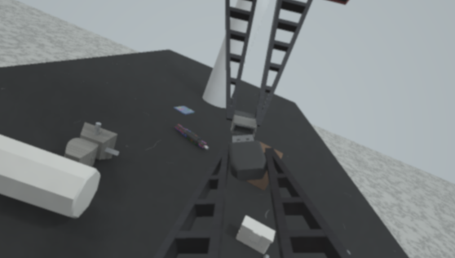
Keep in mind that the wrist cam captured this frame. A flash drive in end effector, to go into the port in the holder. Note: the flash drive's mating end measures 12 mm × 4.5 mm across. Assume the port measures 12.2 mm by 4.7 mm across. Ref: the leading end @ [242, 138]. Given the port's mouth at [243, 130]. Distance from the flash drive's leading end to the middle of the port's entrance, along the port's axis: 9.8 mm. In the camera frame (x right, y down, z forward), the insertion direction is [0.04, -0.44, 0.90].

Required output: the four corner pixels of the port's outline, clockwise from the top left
[235, 124], [254, 128], [252, 135], [233, 131]
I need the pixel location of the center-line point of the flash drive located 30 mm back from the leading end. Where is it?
[248, 165]
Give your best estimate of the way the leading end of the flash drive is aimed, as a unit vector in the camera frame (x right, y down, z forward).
[-0.06, -0.45, 0.89]
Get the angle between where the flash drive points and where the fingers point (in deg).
6°
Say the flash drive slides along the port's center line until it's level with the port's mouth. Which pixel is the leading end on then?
[242, 131]
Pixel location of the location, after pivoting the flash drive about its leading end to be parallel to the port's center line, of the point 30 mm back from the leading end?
[242, 164]
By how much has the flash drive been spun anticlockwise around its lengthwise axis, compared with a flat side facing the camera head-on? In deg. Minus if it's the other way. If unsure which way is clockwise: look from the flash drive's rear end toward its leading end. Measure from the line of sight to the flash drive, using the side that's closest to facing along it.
-9
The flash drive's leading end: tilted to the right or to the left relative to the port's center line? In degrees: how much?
Left, 6°
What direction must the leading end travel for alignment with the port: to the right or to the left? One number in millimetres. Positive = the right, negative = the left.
+0.9
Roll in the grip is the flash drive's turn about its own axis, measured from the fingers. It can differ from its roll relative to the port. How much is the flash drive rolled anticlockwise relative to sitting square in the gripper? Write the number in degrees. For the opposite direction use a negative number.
0
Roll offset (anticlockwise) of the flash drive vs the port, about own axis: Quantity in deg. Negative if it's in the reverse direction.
+15
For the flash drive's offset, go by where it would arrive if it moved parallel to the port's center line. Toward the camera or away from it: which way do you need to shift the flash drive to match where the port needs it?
Toward
